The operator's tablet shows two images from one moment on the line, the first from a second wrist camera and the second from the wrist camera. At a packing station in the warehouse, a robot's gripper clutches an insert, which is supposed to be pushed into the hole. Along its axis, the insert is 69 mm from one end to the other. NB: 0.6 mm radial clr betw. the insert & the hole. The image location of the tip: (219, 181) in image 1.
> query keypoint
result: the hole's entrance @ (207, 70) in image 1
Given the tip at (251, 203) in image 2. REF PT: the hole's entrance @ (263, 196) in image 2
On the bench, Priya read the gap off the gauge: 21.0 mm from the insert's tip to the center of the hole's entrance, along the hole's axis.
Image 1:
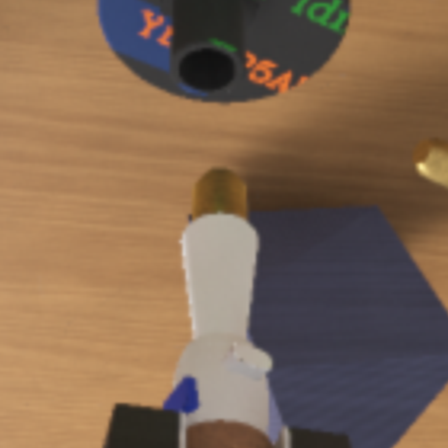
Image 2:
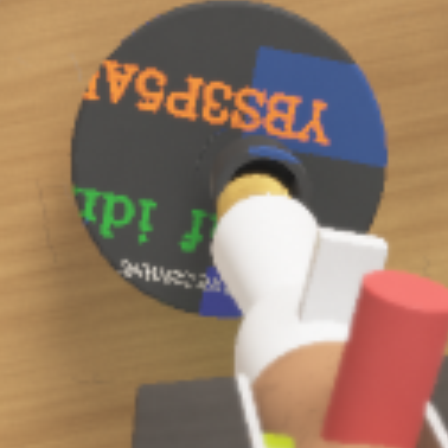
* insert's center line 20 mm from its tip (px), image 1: (219, 273)
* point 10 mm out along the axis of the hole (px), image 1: (206, 115)
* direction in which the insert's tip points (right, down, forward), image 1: [0.00, -0.72, 0.70]
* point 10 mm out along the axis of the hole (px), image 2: (269, 208)
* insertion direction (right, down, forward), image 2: [-0.02, -0.26, 0.96]
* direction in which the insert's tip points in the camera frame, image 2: [-0.07, -0.43, 0.90]
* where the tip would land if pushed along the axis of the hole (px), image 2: (240, 178)
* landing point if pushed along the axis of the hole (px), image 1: (220, 83)

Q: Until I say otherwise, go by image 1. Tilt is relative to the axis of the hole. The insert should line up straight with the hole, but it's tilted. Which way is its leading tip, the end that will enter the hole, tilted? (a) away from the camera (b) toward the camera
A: a

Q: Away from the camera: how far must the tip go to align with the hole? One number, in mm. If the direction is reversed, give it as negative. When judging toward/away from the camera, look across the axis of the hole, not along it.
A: -3.0

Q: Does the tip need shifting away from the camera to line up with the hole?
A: no
